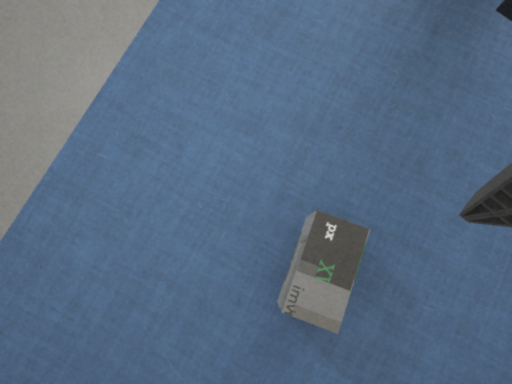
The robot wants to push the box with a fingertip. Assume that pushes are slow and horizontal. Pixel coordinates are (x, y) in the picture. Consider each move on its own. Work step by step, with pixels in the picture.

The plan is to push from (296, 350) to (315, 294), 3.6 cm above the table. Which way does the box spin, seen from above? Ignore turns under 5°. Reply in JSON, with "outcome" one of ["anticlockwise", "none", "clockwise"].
Center of mass: (320, 268)
The line of the push goes through the center of mass.
That leaves almost no lever to turn it.
Answer: {"outcome": "none"}

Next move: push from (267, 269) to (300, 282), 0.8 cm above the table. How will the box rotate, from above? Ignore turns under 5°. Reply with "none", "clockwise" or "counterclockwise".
Center of mass: (320, 268)
Looking along the push, its line passes 1.5 cm right of the center of mass.
Pushing on the right turns it counterclockwise.
Answer: counterclockwise

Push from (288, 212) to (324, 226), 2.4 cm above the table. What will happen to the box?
Center of mass: (320, 268)
Looking along the push, its line passes 3.1 cm left of the center of mass.
Pushing on the left turns it clockwise.
Answer: It slides, and turns clockwise by about 25° (seen from above).

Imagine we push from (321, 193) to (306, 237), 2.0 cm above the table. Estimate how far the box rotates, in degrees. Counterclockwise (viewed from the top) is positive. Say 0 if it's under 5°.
Center of mass: (320, 268)
Looking along the push, its line passes 1.6 cm right of the center of mass.
Pushing on the right turns it counterclockwise.
Answer: 12

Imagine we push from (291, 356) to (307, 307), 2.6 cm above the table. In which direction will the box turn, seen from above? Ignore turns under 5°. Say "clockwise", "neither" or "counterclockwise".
Center of mass: (320, 268)
The line of the push goes through the center of mass.
That leaves almost no lever to turn it.
Answer: neither
